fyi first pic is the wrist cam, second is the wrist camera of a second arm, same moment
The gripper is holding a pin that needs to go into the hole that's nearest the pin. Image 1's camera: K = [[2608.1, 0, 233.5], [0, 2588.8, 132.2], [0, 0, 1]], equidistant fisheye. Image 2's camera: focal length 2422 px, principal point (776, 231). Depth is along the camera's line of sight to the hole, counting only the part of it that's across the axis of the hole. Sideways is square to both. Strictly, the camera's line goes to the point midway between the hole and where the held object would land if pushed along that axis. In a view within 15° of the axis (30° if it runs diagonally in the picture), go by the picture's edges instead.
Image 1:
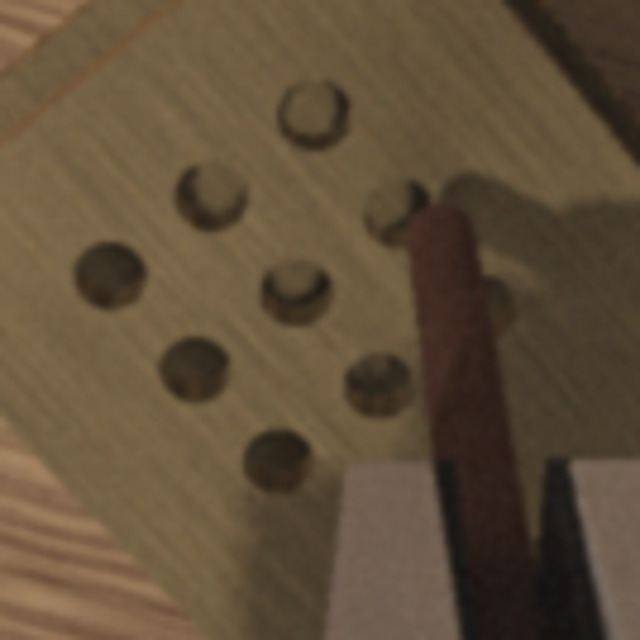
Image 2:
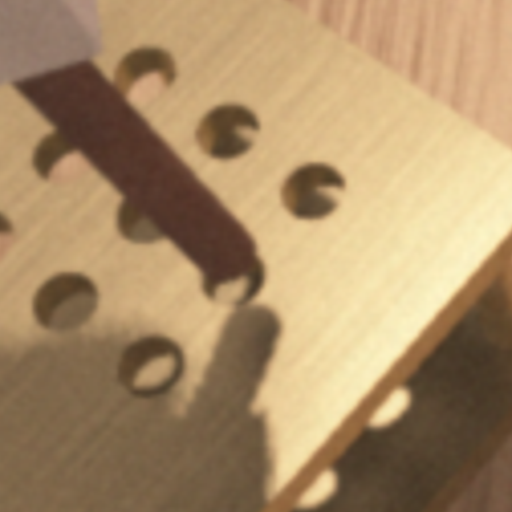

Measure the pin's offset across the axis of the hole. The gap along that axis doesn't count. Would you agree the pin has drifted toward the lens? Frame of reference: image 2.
Yes
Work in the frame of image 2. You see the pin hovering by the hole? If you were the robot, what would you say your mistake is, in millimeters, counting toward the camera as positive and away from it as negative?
+2.8 mm
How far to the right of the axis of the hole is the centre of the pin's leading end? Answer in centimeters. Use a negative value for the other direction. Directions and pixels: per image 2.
0.05
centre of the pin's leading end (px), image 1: (440, 234)
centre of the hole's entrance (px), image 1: (399, 213)
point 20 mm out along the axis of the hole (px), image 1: (412, 308)
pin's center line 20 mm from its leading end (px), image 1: (461, 373)
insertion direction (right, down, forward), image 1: [0.02, -0.29, 0.96]
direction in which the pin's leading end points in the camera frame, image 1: [0.00, -0.42, 0.91]
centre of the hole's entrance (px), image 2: (233, 277)
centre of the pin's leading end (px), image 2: (227, 254)
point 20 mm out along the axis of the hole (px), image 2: (168, 163)
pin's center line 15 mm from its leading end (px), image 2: (151, 175)
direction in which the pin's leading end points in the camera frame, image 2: [0.18, 0.40, 0.90]
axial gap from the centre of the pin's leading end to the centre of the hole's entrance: 0.85 cm
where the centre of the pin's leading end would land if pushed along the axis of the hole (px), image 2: (252, 299)
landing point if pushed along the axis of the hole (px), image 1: (433, 197)
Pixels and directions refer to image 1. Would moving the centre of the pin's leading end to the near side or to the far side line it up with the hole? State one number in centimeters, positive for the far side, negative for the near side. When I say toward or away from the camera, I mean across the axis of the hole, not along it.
0.09
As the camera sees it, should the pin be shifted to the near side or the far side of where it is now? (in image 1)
the far side
